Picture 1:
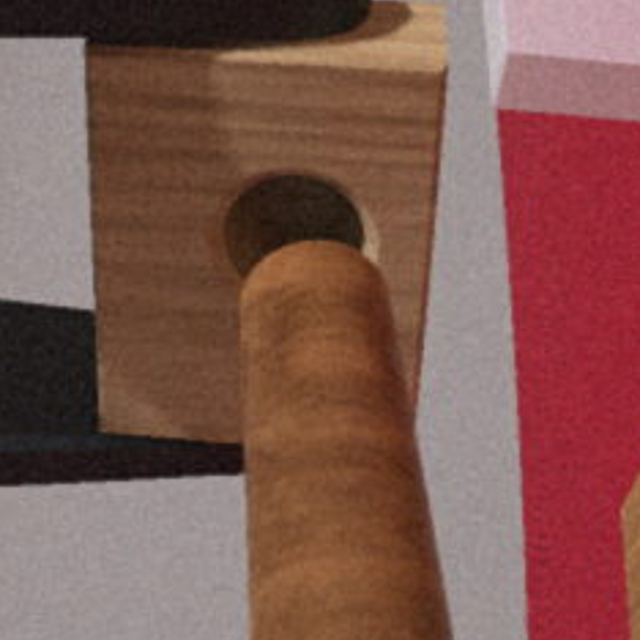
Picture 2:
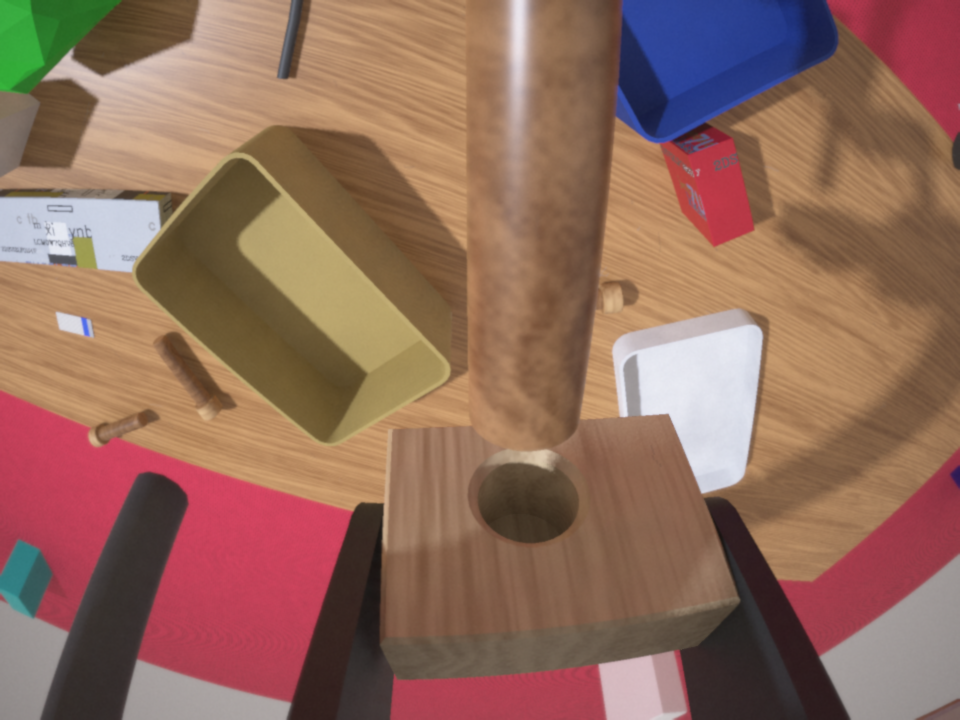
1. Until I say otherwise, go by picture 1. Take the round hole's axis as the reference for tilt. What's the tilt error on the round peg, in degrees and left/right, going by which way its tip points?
7° left

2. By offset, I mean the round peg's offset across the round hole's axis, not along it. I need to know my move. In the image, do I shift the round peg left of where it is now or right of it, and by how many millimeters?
Left of it, 2 mm

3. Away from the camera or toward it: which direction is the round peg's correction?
Away from the camera.
